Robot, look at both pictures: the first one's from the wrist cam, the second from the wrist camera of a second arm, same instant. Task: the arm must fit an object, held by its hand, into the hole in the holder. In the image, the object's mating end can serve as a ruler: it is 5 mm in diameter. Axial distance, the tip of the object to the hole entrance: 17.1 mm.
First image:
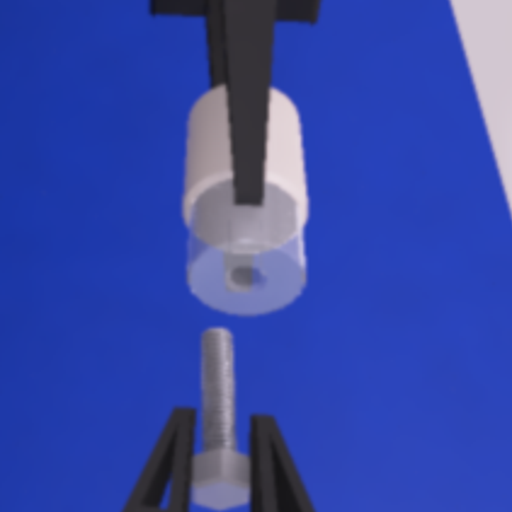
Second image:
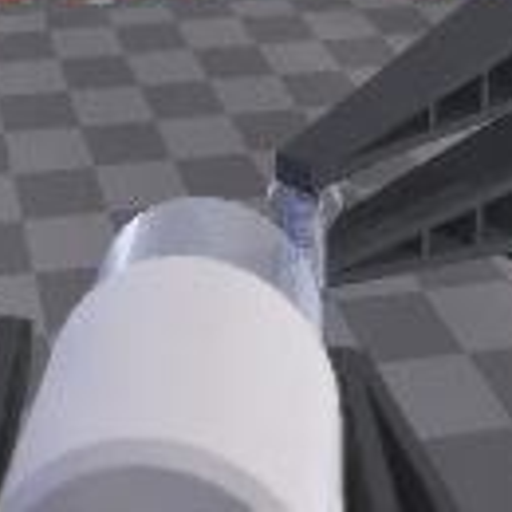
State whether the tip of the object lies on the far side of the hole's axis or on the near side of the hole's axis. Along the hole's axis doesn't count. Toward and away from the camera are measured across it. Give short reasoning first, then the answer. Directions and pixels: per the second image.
The second image: tip at (301, 291), hole at (207, 310)
The first image: tip at (216, 336), hole at (246, 280)
Let g be the gap along the axis, d the offset away from the second image's camera, and s the offset to the right in the second image
s ≈ 9.2 mm
In the second image it looks 3.8 mm out along the axis: 0.46 g - 0.88 d + 0.06 s = 3.8
In the first image it looks 8.3 mm out along the axis: 0.81 g - 0.03 d - 0.59 s = 8.3
Solving: g = 17.1 mm, d = 5.3 mm
=> Far side

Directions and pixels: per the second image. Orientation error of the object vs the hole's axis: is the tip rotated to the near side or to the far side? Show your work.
Tip at (301, 291)
20 mm back along its center line: (304, 202)
If it were straight, that would be at (303, 209)
The difference has a component of 6.9 px to the near side
At about 8.26 px/mm, that's 6.9 / 8.26 = 0.8 mm
Its rear end leans asin(0.8 / 20) = 2° that way, so its tip points to the far side
=> Far side
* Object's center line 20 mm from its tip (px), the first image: (220, 471)
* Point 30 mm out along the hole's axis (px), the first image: (248, 453)
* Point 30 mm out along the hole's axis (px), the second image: (229, 178)
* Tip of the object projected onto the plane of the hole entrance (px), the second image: (298, 383)
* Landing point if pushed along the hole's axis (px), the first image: (218, 246)

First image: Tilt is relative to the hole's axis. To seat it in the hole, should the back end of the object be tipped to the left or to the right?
left

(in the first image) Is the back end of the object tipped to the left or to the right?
right
